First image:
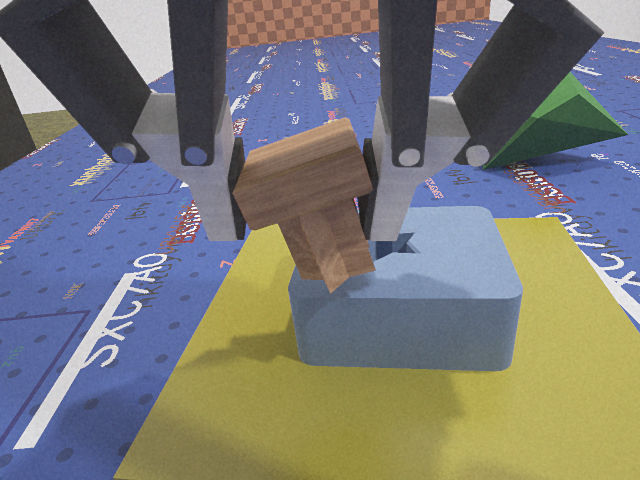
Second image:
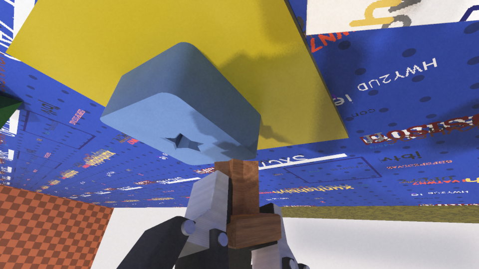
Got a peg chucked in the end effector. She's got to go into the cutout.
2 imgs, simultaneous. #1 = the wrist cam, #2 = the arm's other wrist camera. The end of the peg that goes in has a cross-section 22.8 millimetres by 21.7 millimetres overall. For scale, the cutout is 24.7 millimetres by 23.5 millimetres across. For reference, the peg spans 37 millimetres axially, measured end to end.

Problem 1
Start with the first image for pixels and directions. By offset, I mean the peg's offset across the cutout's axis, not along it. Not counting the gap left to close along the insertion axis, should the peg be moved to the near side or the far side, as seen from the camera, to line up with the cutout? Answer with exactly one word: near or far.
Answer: far
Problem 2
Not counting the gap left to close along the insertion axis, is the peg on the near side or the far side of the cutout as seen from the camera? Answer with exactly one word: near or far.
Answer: near
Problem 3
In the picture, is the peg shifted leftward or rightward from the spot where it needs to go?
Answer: It's shifted leftward.
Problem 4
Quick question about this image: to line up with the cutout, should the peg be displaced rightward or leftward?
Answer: It should be displaced rightward.
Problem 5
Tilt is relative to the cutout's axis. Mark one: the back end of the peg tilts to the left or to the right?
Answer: left
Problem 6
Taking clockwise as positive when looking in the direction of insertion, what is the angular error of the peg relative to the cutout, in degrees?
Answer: -10°
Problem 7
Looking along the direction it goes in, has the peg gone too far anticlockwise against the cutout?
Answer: Yes
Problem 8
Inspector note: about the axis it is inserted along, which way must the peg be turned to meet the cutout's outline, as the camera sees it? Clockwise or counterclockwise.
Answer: clockwise
